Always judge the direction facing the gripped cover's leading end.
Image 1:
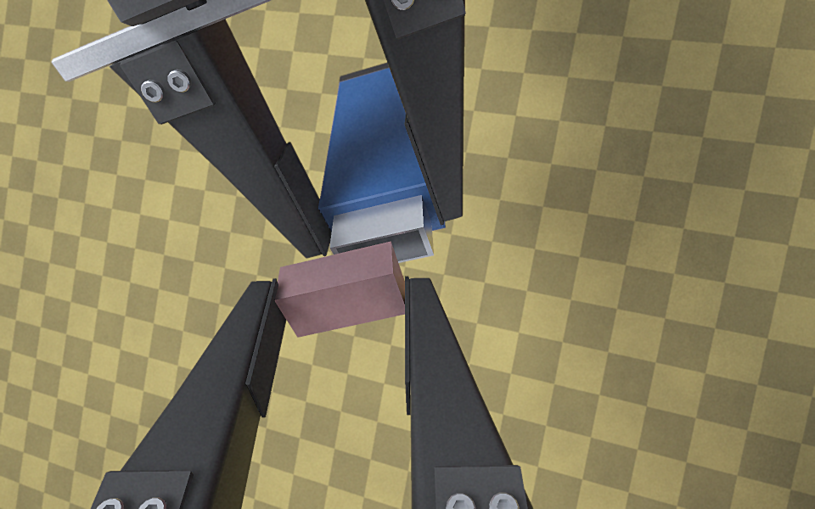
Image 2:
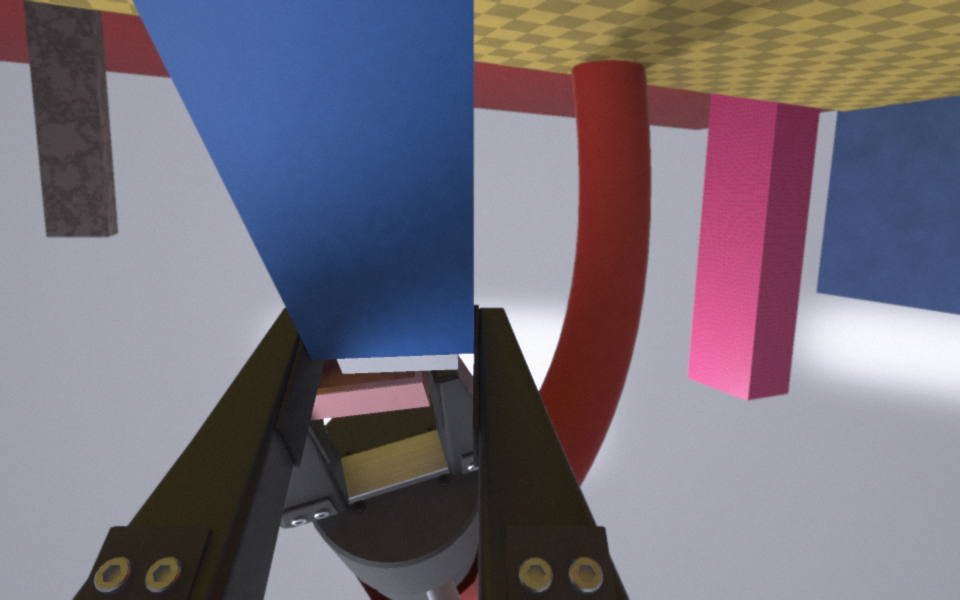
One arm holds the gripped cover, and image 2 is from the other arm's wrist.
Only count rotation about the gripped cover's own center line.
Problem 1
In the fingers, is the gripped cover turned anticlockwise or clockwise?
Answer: clockwise
